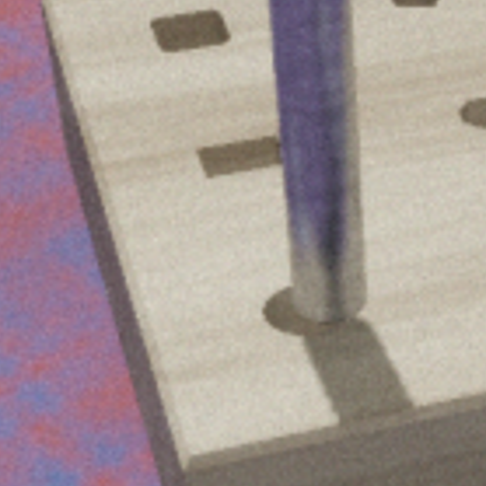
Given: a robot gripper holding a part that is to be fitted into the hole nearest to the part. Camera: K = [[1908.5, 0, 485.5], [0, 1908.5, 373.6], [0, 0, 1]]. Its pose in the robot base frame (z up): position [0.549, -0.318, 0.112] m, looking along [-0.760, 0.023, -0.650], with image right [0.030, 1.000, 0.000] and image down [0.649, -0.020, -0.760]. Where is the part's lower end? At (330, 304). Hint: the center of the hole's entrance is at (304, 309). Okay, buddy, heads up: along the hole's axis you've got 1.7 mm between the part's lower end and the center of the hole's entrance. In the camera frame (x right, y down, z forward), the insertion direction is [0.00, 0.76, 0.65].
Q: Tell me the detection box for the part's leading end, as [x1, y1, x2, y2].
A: [300, 286, 360, 323]
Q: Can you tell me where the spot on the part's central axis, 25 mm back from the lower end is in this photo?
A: (310, 12)
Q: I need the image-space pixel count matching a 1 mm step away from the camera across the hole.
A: 8.0
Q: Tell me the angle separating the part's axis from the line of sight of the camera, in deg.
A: 52°
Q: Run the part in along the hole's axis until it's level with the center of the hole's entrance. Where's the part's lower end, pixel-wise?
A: (331, 322)
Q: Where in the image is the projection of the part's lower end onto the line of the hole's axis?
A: (302, 291)
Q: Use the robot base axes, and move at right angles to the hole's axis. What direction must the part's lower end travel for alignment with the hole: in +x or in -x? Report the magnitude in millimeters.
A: -x, 2 mm
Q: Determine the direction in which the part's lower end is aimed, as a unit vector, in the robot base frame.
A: [0.01, 0.00, -1.00]
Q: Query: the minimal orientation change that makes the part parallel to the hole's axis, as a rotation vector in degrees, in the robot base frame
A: [0, 0, 0]
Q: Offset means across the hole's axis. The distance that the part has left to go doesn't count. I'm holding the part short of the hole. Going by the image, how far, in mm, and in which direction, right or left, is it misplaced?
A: 2 mm, right
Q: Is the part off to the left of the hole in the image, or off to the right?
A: It's off to the right.
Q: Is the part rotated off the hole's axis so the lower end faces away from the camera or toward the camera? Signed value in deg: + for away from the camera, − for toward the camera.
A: 0
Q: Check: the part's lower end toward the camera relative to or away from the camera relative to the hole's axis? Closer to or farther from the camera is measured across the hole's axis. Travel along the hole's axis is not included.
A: toward
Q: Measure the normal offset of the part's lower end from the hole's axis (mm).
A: 3 mm
